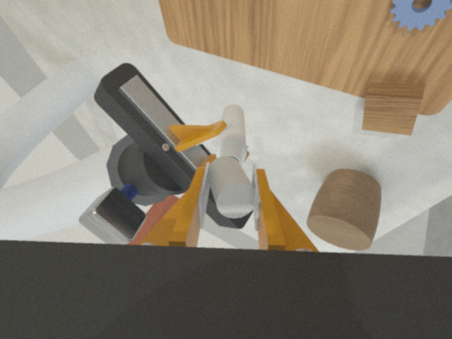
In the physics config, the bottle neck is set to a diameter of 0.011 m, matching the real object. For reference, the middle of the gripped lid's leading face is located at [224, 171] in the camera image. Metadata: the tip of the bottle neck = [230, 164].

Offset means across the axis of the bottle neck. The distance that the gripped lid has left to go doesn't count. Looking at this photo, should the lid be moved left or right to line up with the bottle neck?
It should be moved right.
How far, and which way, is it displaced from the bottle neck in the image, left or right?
3 mm left
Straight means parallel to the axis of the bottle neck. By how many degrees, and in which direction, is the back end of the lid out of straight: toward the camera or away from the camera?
3.0°, toward the camera
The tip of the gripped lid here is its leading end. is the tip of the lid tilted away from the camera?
yes
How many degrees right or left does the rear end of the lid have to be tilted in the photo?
14.3° left.
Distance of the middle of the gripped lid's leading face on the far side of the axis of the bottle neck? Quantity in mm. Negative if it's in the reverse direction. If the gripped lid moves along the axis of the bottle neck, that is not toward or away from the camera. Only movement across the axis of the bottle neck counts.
-3
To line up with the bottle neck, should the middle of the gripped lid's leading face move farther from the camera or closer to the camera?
Farther
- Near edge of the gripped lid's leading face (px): [225, 155]
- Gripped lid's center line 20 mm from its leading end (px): [235, 196]
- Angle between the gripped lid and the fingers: 14.6°
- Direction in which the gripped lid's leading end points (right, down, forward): [-0.21, -0.44, 0.88]
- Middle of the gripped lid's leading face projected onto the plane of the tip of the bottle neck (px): [225, 159]
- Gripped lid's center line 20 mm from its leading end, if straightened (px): [221, 198]
